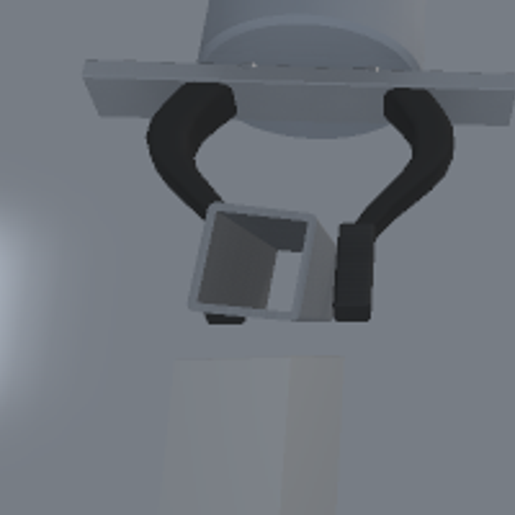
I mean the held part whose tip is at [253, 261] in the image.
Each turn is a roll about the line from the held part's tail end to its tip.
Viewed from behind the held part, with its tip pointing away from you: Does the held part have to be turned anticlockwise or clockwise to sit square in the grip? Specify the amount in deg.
7 degrees clockwise

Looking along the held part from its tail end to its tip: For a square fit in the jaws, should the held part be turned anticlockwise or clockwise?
clockwise
